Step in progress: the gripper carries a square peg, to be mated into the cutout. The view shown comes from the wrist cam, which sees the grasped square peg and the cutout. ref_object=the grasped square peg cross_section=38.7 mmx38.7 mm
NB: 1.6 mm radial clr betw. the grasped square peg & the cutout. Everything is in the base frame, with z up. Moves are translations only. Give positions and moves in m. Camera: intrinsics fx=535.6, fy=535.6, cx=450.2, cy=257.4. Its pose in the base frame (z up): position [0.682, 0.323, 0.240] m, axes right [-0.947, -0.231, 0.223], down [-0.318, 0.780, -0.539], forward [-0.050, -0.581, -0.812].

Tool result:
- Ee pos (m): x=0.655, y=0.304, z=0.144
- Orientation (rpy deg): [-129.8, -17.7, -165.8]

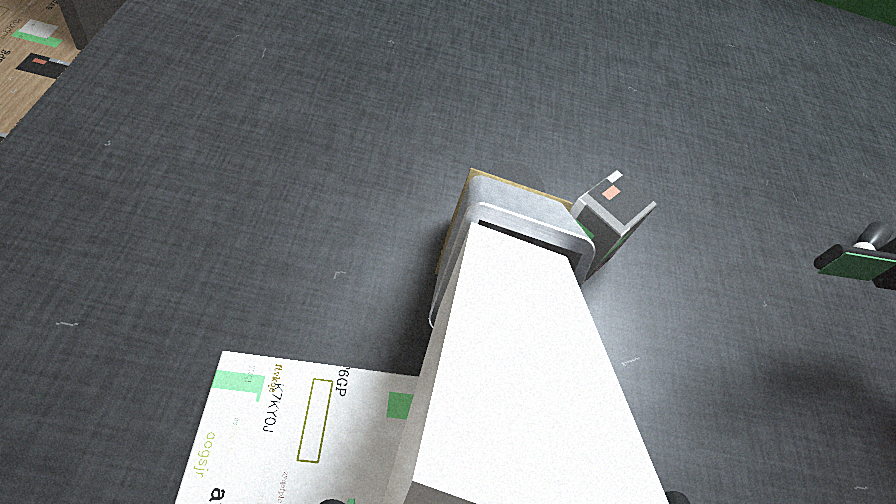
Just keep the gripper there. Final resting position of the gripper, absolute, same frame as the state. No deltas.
x=0.655, y=0.304, z=0.144
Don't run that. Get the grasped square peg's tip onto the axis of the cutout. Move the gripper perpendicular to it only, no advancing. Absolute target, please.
x=0.651, y=0.304, z=0.144
